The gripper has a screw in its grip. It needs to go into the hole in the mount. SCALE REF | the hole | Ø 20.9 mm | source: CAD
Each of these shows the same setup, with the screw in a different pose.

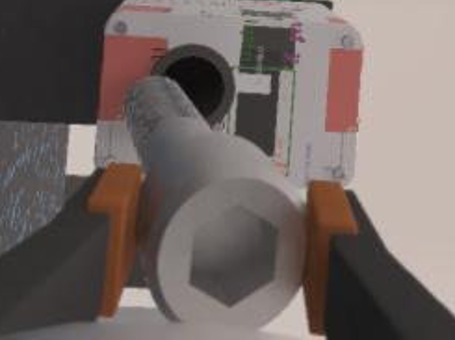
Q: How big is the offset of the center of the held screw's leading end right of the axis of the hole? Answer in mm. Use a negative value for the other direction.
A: -12
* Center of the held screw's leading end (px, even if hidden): (153, 106)

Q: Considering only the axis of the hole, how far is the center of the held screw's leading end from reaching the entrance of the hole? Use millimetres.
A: Hard to tell from nearly end-on: roughly 0 to 6 mm. A side view would settle it.

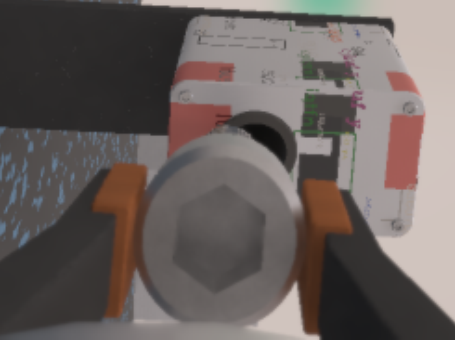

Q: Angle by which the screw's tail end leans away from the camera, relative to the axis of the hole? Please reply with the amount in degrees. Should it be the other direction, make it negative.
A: -24

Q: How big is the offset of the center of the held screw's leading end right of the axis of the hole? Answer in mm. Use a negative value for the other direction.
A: -9
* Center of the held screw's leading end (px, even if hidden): (227, 157)
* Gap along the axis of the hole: 10 mm

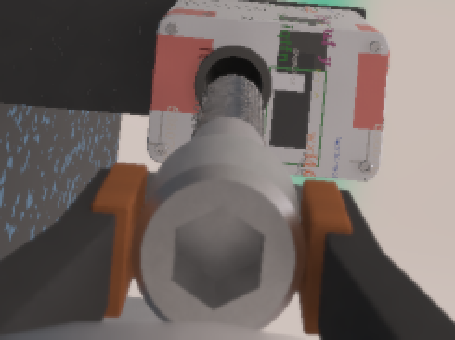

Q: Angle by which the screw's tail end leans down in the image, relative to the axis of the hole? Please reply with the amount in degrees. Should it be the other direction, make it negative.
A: 0

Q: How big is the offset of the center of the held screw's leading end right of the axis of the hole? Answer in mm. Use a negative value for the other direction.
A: 0
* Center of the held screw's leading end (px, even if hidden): (231, 105)

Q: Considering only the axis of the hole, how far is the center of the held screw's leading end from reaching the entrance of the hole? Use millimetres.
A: Hard to tell from nearly end-on: roughly 5 to 32 mm. A side view would settle it.

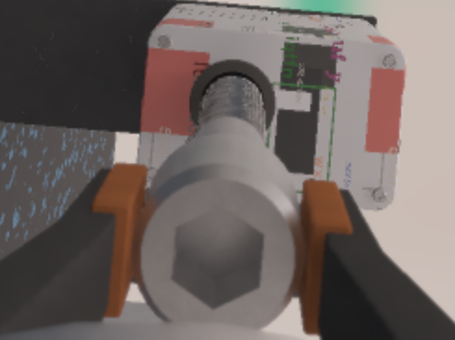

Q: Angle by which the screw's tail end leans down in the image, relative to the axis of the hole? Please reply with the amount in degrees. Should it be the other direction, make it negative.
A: 0

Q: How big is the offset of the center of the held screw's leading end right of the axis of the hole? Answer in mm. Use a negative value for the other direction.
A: 0
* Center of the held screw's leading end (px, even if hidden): (232, 106)

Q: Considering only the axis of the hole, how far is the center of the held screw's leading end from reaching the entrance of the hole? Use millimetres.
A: Hard to tell from nearly end-on: roughly 0 to 6 mm. A side view would settle it.

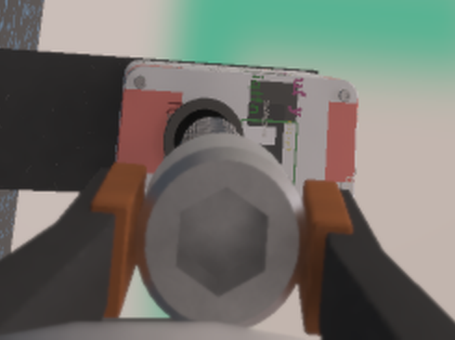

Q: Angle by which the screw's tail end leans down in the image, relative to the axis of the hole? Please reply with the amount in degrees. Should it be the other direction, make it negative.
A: 0

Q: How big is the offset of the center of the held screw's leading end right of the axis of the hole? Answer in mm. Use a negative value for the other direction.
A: 0
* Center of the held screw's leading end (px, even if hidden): (211, 148)

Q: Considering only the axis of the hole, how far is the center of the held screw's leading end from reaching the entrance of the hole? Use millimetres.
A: Hard to tell from nearly end-on: roughly 0 to 25 mm. A side view would settle it.
